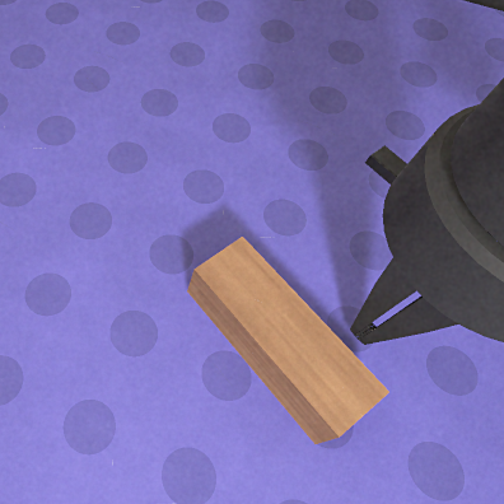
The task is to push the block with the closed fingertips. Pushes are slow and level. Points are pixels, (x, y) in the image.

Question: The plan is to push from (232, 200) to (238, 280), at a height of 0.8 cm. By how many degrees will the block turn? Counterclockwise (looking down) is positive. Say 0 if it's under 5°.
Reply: 11
